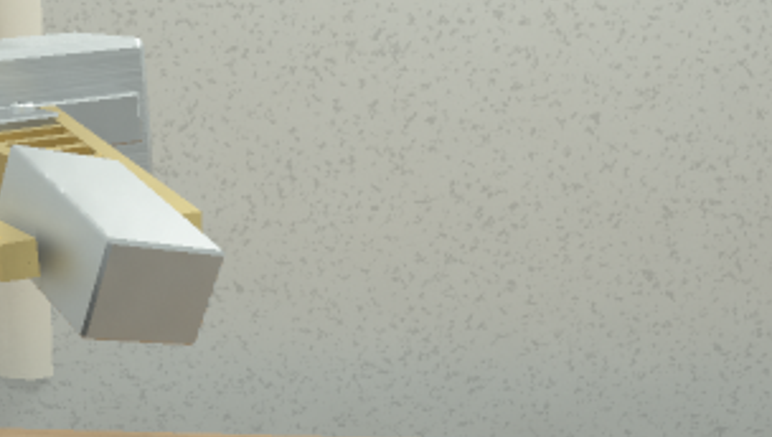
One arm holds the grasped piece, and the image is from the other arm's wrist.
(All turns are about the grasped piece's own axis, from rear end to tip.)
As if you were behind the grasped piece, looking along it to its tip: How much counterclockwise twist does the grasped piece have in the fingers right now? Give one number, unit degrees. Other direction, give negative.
15.7

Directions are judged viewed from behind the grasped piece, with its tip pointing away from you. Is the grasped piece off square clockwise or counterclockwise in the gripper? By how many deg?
counterclockwise, 15.7 degrees

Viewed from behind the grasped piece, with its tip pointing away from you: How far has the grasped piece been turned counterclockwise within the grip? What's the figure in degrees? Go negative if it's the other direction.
15.7

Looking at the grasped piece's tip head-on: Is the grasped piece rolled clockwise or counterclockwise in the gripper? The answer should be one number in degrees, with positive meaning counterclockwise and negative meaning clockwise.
-15.7
